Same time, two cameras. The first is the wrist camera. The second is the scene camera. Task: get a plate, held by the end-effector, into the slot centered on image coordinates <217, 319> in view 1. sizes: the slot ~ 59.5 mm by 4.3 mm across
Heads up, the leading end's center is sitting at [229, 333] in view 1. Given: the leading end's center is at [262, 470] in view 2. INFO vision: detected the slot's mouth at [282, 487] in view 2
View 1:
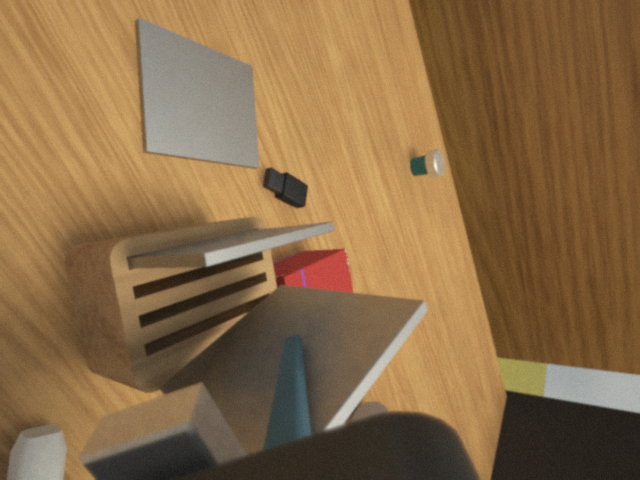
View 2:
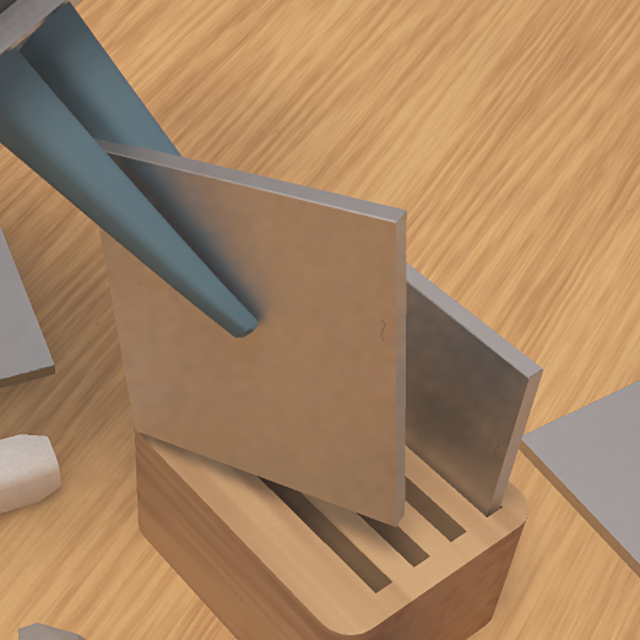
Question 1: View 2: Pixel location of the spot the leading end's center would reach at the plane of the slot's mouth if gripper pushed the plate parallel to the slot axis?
[261, 493]

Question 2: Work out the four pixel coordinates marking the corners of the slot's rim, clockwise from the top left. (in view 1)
[144, 344], [269, 292], [270, 302], [146, 356]

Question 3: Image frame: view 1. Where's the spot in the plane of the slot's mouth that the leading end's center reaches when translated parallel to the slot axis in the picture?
[216, 332]

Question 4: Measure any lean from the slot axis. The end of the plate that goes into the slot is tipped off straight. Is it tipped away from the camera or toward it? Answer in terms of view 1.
away

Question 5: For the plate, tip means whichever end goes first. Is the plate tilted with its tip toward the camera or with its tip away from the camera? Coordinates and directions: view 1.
It's tilted 9° with its tip away from the camera.

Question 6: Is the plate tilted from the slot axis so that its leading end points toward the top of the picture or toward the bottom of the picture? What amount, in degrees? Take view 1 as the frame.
5° up

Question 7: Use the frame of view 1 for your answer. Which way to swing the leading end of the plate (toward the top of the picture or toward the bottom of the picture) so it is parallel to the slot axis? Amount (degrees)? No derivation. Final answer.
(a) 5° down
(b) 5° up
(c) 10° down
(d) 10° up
a

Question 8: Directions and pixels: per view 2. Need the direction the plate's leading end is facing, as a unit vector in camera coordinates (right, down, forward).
[0.15, 0.73, 0.67]

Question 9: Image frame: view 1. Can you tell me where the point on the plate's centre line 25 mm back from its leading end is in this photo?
[267, 346]

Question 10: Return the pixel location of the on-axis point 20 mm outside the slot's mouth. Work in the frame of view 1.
[252, 324]

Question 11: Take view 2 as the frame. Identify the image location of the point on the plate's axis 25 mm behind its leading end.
[253, 374]

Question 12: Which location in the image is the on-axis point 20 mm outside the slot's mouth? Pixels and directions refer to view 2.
[288, 424]

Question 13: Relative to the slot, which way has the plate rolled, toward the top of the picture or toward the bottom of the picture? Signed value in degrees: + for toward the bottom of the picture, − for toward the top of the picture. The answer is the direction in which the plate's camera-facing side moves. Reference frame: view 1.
20

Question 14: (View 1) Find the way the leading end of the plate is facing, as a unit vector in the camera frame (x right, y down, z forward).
[-0.66, 0.03, 0.75]
